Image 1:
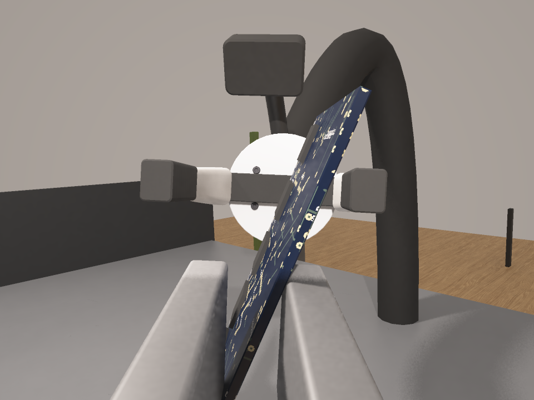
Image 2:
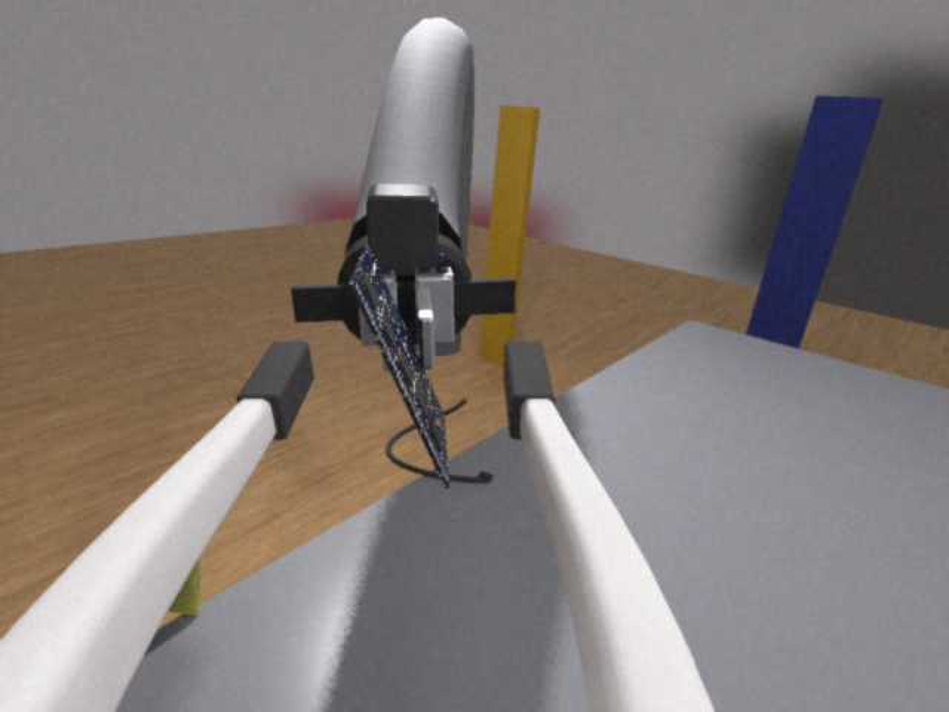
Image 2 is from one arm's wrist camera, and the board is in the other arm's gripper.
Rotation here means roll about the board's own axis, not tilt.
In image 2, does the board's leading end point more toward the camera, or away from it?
toward

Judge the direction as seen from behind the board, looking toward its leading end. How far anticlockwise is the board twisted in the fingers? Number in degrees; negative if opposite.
-19.9
